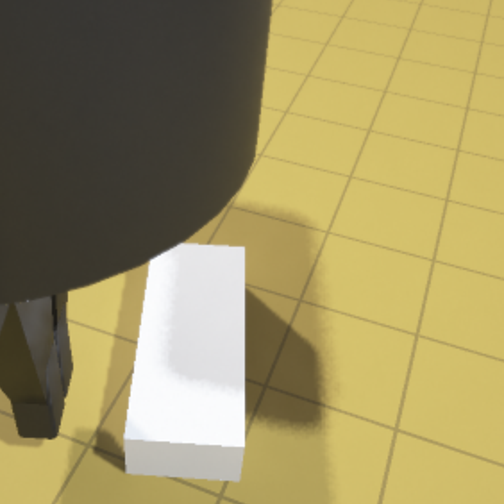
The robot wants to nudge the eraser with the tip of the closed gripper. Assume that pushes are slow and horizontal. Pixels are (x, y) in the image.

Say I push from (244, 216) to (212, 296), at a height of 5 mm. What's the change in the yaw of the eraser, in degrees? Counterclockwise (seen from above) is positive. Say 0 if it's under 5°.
0
